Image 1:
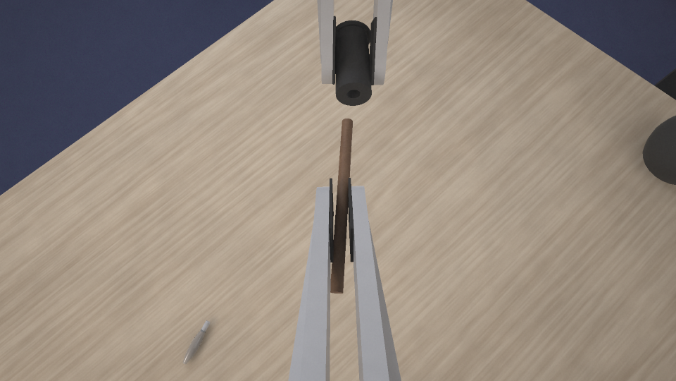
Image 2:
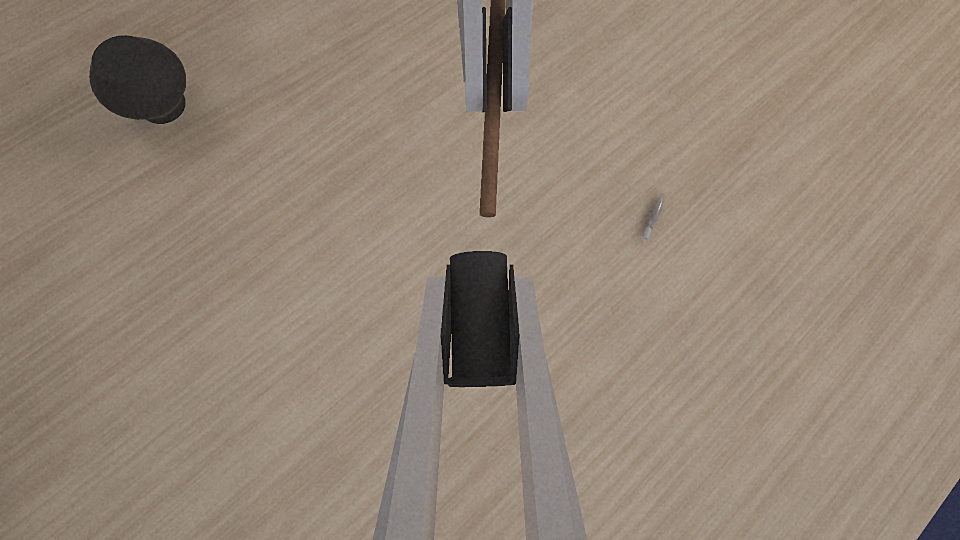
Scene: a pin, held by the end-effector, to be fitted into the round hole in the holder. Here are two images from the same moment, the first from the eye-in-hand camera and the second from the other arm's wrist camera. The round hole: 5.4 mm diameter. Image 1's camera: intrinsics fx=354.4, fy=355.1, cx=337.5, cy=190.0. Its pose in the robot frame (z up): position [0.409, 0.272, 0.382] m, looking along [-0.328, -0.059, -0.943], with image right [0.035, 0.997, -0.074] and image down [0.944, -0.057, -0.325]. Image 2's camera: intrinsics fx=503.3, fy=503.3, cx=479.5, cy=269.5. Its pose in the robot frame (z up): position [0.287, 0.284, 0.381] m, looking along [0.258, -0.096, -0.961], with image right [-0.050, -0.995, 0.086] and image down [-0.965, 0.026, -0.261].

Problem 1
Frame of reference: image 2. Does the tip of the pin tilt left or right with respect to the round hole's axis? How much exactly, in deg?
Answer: left, 5°

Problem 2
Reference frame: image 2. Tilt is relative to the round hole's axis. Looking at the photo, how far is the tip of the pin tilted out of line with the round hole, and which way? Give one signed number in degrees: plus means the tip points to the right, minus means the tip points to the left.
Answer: -5°

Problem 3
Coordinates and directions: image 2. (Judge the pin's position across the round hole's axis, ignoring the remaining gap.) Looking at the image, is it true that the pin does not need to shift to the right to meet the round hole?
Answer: Yes

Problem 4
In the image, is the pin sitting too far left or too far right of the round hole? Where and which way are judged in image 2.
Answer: Right

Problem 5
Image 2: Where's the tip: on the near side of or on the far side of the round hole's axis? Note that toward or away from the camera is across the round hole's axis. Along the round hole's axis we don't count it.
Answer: far side

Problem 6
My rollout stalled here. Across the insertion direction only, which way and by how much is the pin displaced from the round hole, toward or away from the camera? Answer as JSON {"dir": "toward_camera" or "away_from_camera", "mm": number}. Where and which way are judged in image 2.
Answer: {"dir": "away_from_camera", "mm": 2}

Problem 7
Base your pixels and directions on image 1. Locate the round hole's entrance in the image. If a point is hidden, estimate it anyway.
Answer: [353, 94]

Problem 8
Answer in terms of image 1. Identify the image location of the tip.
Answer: [347, 121]

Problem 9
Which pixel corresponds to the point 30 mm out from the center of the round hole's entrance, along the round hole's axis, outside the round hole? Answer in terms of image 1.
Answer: [356, 159]

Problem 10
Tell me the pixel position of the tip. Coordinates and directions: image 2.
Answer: [487, 215]

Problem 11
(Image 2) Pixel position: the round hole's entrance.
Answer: [478, 257]

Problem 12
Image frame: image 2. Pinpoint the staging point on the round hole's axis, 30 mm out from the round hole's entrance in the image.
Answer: [474, 148]

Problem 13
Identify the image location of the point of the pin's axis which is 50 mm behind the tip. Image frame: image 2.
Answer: [495, 47]

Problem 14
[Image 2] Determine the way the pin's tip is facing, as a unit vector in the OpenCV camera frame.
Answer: [-0.05, 0.98, -0.19]

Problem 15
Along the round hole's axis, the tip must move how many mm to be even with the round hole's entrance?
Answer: 12 mm

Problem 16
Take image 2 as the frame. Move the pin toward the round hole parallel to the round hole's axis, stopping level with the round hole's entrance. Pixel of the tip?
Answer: [489, 258]

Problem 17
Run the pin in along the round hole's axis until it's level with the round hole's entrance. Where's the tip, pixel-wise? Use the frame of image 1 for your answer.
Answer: [346, 97]

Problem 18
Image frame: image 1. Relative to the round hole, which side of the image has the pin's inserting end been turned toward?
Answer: Right

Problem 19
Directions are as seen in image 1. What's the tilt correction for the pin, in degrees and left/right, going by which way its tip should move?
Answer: 5° left
